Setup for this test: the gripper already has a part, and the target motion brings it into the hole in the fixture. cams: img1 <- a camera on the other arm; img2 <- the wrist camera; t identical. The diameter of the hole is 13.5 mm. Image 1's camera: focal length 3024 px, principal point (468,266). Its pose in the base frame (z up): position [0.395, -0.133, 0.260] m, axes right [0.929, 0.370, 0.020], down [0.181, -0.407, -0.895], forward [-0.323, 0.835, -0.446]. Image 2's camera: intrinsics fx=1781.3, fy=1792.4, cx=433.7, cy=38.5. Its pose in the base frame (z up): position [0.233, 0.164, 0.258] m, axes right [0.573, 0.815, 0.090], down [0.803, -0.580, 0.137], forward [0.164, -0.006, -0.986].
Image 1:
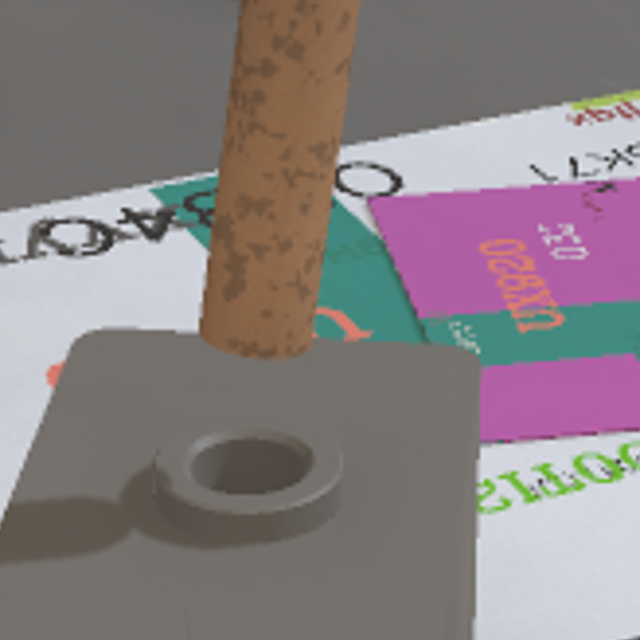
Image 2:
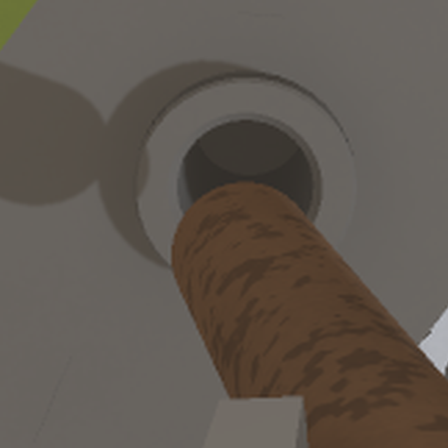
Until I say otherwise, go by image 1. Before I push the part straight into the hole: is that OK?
Not yet. Swing the part's rear end 8° left and 5° closer to the camera, pivoting on its tip. Move the part 1.0 mm left and 1.7 mm farther from the camera. Then slide it straight in.

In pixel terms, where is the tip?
(255,336)

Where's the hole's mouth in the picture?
(248,461)

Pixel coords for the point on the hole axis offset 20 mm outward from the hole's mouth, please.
(246,305)

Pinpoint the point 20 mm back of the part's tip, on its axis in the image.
(278,168)

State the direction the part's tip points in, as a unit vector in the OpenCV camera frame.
[-0.15, 0.93, 0.35]

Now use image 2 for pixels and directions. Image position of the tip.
(242,252)

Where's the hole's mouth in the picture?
(245,189)

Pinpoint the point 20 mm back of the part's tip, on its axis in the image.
(281,312)

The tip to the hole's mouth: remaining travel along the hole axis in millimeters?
17.0 mm

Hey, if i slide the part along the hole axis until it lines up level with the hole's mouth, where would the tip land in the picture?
(245,208)

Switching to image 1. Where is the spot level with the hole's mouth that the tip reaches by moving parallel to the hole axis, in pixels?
(256,468)
